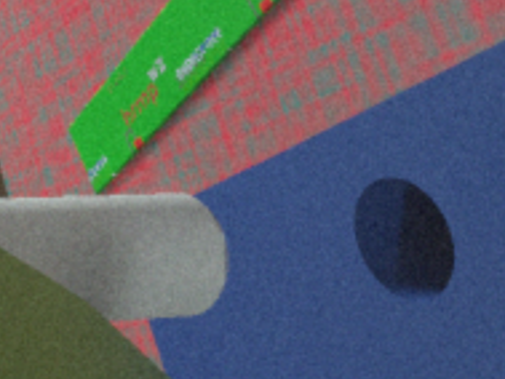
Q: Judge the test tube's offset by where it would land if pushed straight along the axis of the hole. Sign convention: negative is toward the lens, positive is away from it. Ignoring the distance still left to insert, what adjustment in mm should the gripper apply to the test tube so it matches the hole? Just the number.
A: -4.8

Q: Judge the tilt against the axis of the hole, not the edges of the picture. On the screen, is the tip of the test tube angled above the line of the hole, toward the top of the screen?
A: No

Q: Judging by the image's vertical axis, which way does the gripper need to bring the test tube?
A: Down

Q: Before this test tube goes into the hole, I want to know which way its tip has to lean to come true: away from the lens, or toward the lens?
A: Toward the lens

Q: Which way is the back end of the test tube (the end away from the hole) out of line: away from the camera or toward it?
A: Toward it
